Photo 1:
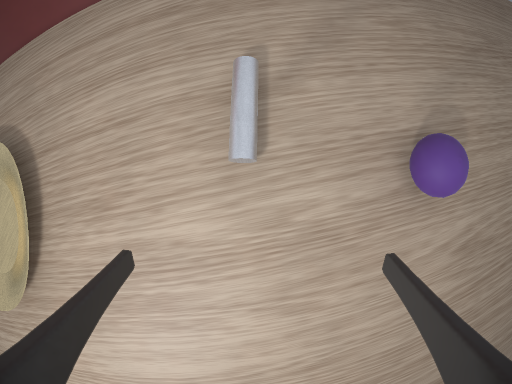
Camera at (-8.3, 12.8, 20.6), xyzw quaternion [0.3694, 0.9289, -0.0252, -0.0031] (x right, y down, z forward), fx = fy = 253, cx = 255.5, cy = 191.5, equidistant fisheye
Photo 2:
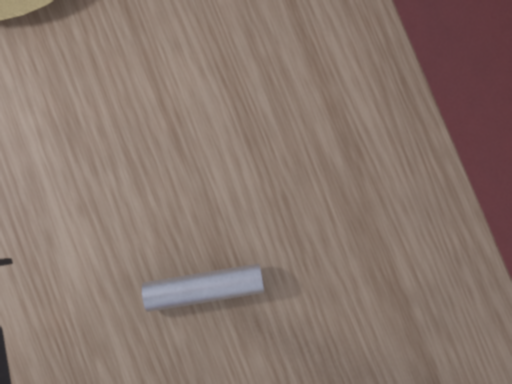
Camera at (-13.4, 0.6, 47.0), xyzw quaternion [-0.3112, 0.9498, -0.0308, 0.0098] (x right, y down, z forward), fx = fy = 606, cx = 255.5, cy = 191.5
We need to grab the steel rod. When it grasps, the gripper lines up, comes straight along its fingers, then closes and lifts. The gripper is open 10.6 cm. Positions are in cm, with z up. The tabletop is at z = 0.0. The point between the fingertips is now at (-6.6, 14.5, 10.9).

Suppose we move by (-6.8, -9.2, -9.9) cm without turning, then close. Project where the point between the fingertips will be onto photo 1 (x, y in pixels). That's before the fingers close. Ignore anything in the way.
(242, 96)

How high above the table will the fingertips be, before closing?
1.1 cm

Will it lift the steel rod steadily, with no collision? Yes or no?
Yes
